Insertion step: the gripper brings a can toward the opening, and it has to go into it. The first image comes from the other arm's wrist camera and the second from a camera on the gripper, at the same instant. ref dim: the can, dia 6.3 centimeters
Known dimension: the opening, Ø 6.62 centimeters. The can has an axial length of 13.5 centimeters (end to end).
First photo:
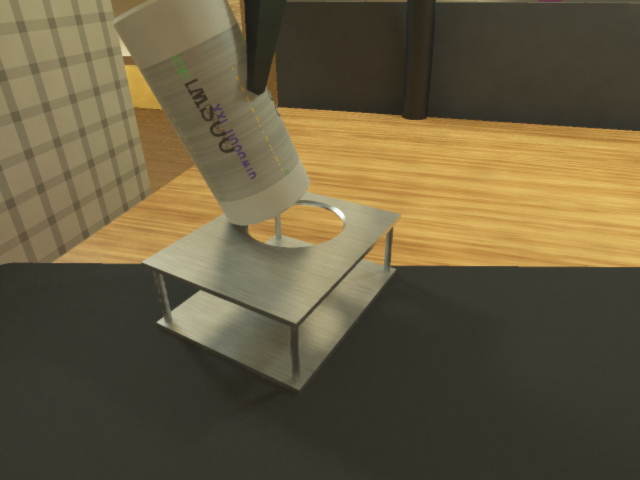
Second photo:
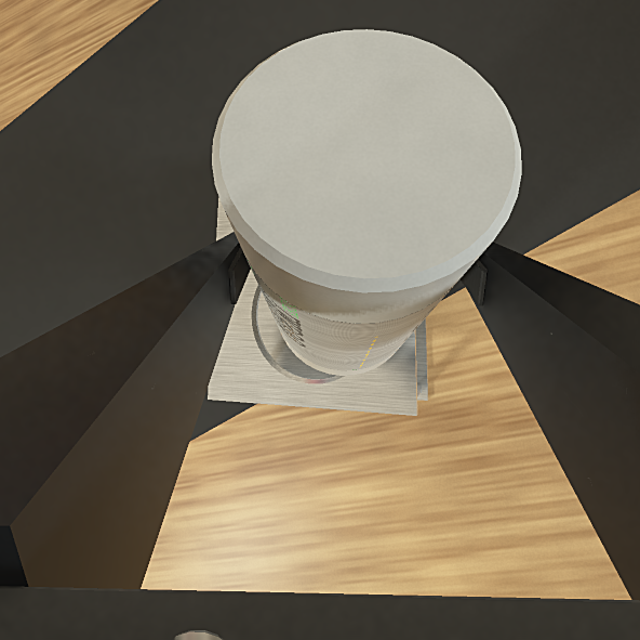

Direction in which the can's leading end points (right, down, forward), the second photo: [0.02, 0.39, 0.92]
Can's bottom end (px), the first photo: x=269, y=200
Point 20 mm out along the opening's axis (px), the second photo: x=298, y=311
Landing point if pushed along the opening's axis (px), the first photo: x=270, y=216
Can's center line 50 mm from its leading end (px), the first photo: x=235, y=135
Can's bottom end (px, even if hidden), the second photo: x=342, y=307

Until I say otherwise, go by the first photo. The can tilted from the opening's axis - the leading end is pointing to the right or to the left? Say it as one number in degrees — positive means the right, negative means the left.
21.7
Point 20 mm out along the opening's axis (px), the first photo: x=294, y=195
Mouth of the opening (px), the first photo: x=295, y=221
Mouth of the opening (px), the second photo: x=312, y=313

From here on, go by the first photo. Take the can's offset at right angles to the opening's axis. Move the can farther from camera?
No

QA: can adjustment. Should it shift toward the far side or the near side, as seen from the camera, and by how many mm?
Near side, 10.0 mm

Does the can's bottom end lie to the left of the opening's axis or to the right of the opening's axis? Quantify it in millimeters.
Left, 17.4 mm

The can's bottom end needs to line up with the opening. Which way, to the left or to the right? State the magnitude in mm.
Right, 17.4 mm
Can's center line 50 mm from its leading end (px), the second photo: x=347, y=274
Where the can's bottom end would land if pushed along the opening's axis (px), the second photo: x=349, y=308

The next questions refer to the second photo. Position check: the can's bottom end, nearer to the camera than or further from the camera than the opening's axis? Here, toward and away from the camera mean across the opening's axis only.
Nearer

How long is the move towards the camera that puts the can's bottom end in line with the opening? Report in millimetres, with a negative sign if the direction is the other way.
-19.6

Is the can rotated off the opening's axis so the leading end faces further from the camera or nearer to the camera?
Further
